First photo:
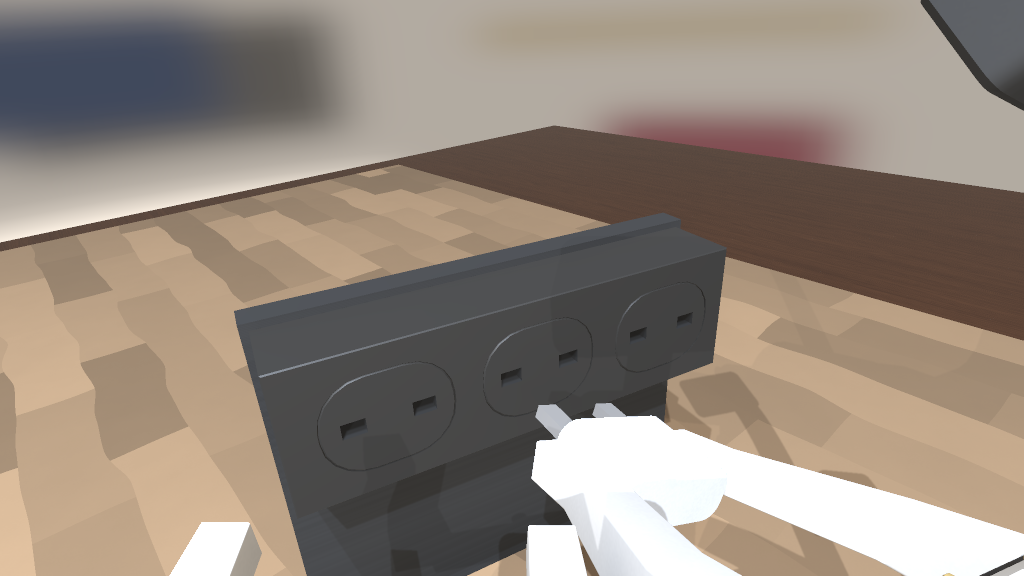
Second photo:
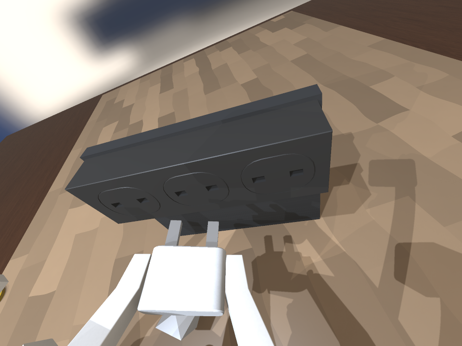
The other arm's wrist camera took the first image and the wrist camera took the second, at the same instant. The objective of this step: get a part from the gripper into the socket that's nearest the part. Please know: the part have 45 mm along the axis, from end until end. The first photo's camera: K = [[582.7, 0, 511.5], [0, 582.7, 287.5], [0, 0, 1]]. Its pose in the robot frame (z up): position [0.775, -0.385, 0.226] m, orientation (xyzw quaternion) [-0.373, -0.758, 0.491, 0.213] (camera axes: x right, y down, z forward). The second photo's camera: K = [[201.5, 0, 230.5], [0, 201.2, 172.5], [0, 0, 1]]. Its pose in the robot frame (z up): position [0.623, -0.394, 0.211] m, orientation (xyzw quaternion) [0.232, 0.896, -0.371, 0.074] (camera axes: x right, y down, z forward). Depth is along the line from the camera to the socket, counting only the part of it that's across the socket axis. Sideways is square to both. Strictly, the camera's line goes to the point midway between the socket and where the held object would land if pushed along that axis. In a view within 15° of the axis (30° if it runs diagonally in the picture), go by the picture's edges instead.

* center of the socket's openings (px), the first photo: (540, 367)
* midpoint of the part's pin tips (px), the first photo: (573, 408)
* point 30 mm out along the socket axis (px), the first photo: (591, 416)
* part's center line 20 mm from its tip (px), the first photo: (612, 445)
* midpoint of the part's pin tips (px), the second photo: (195, 221)
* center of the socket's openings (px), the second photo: (196, 190)
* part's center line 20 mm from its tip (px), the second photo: (190, 255)
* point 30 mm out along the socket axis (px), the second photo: (189, 234)
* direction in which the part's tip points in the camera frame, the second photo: [0.02, -0.74, 0.67]
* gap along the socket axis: 20.1 mm
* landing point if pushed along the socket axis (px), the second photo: (199, 194)
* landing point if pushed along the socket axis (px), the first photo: (541, 377)

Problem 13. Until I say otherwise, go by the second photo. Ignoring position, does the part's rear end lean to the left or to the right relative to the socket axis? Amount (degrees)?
0°

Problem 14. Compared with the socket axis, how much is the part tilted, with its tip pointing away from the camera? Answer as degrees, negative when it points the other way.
+1

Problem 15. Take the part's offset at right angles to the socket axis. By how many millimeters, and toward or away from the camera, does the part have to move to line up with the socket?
3.3 mm toward the camera.

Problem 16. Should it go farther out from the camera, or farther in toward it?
Farther in toward the camera, 3.3 mm.

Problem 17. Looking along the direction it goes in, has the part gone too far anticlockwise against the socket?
No

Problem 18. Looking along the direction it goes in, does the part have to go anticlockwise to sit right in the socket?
Yes
